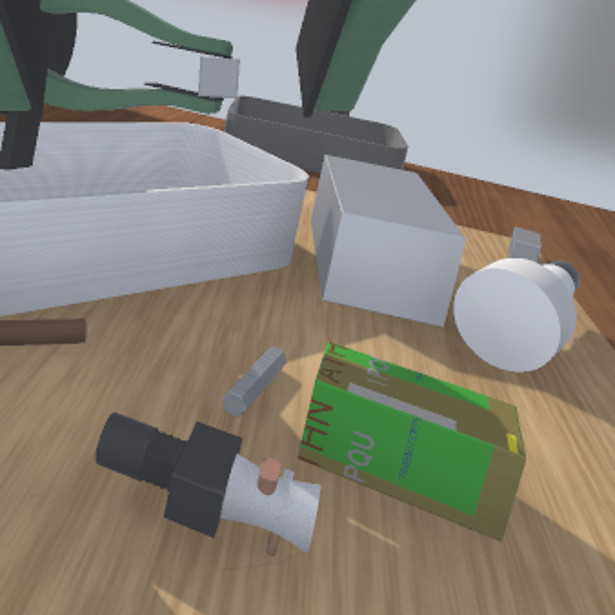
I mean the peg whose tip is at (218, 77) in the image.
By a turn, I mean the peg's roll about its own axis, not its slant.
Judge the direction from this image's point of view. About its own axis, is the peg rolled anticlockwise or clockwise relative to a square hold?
Anticlockwise

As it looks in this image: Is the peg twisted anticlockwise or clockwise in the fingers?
Anticlockwise

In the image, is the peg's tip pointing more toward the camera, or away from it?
Toward
